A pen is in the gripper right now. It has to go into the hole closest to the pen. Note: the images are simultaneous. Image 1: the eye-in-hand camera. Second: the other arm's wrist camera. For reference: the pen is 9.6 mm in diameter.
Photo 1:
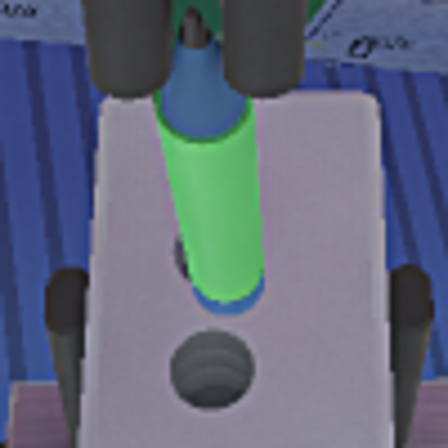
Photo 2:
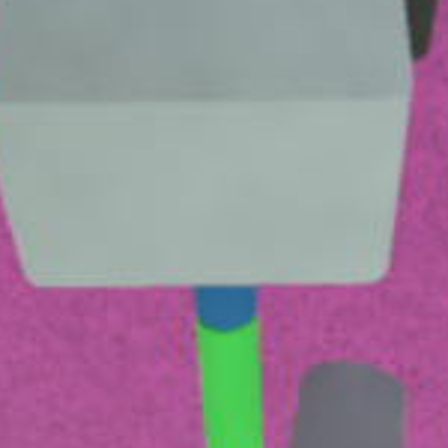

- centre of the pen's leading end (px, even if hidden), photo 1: [228, 282]
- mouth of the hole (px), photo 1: [212, 369]
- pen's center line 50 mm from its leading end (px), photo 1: [212, 164]
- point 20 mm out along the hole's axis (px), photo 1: [208, 309]
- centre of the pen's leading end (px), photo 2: [223, 267]
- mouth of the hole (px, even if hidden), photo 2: [238, 169]
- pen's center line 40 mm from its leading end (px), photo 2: [233, 431]
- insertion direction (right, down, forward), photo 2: [0.01, -0.70, -0.71]
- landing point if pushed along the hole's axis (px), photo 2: [217, 164]
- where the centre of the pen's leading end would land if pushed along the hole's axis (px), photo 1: [232, 363]
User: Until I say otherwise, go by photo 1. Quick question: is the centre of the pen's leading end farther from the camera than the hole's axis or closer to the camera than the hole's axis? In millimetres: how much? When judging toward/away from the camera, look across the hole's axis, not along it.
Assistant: farther, 1 mm
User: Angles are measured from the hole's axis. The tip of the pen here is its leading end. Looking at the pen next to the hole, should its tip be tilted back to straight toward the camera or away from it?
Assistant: Its tip should be tilted back toward the camera.
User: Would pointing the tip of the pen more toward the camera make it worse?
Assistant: No
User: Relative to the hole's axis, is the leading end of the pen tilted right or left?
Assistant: right
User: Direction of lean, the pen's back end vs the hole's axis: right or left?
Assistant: left
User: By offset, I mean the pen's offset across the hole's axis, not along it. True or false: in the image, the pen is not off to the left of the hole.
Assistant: True
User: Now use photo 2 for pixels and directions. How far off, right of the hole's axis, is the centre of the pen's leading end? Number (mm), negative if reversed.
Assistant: -3
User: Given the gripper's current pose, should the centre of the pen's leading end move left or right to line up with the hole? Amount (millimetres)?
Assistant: right, 3 mm
